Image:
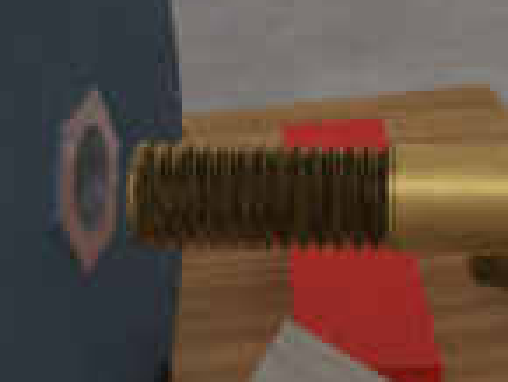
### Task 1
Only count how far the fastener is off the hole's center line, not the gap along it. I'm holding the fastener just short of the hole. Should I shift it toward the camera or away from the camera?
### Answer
I should shift it away from the camera.

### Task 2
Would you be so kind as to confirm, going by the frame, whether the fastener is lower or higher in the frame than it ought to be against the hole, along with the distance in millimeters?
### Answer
Lower, 2.7 mm
